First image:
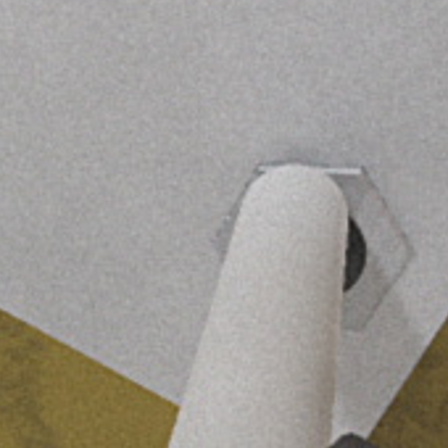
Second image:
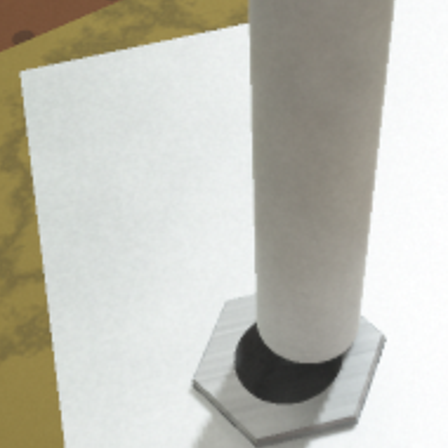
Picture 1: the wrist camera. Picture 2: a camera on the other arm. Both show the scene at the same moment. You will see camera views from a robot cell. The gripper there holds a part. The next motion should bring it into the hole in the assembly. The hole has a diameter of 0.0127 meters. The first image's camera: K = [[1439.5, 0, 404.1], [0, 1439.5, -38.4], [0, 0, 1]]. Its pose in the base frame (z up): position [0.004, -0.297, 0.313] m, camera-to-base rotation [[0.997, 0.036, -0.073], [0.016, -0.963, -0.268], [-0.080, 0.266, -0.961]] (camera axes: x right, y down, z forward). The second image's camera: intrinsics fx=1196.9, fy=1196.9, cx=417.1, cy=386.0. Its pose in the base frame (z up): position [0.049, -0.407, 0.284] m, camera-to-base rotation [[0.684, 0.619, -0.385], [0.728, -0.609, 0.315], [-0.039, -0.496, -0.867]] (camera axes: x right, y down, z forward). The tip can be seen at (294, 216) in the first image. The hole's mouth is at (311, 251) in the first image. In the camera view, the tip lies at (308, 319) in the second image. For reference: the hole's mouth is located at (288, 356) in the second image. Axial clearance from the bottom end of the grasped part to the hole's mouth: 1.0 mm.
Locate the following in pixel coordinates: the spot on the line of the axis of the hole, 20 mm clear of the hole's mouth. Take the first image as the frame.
(282, 343)
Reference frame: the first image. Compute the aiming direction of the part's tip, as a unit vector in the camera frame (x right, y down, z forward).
[-0.01, -0.16, 0.99]
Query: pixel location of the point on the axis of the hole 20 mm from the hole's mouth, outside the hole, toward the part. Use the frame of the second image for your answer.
(262, 253)
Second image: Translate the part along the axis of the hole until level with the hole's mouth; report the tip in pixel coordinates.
(309, 323)
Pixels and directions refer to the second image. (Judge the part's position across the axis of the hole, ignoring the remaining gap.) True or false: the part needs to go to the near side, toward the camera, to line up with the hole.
True
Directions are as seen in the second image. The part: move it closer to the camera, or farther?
Closer
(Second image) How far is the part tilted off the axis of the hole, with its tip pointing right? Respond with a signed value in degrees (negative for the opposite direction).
-8.0
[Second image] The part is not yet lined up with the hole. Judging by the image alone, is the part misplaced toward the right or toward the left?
Toward the right
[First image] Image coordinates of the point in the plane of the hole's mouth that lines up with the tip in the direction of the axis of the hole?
(295, 212)
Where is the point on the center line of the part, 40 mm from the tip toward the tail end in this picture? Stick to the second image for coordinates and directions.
(319, 69)
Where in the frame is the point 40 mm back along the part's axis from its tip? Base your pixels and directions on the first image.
(264, 377)
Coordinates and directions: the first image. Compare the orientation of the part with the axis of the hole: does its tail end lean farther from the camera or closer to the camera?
Closer
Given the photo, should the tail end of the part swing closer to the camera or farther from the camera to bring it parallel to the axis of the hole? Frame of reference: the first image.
Farther
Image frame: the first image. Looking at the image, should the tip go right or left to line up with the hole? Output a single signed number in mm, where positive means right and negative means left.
3.0
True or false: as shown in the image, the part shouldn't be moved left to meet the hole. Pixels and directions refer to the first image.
True
